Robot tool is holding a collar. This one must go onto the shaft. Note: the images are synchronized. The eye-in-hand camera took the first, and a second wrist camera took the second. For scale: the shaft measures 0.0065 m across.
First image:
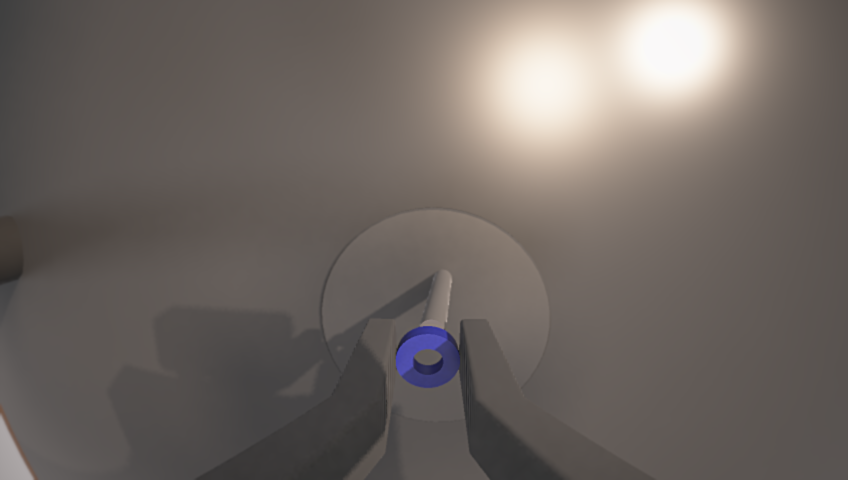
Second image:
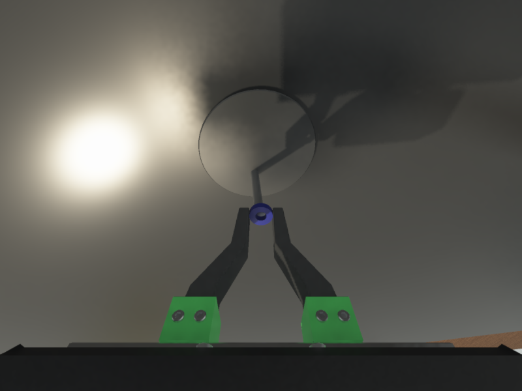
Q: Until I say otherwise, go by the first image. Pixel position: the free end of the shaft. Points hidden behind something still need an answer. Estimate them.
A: (431, 332)
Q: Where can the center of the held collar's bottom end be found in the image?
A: (427, 352)
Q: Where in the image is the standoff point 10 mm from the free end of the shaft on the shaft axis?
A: (427, 350)
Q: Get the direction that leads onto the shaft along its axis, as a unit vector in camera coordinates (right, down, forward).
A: [0.10, -0.16, 0.98]
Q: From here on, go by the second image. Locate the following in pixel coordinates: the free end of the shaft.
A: (259, 215)
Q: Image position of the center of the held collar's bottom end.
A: (261, 211)
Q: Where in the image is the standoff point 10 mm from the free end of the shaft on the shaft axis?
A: (261, 226)
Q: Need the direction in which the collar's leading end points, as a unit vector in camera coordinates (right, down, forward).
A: [0.00, -0.57, 0.82]
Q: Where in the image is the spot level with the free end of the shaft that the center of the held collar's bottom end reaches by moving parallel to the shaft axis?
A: (260, 210)
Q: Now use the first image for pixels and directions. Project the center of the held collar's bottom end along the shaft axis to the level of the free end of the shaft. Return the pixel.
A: (428, 349)
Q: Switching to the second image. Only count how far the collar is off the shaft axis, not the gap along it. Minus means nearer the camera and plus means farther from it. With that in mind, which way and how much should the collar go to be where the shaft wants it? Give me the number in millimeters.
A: +4.5 mm
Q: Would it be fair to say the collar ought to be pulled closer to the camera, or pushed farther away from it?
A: pushed
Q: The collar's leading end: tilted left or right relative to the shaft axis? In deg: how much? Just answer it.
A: Right, 5°
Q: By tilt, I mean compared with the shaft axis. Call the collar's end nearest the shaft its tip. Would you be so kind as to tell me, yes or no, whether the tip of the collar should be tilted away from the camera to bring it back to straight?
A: No
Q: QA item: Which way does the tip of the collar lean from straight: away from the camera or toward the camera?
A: The tip leans 5° away from the camera.
